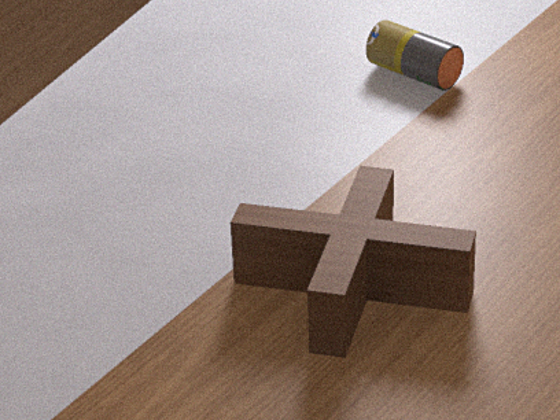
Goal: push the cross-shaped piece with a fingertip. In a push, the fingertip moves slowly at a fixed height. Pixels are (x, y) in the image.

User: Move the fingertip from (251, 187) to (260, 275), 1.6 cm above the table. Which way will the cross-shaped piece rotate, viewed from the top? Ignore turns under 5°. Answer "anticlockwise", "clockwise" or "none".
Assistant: anticlockwise

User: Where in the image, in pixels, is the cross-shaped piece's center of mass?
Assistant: (353, 257)

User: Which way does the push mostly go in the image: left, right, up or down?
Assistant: down
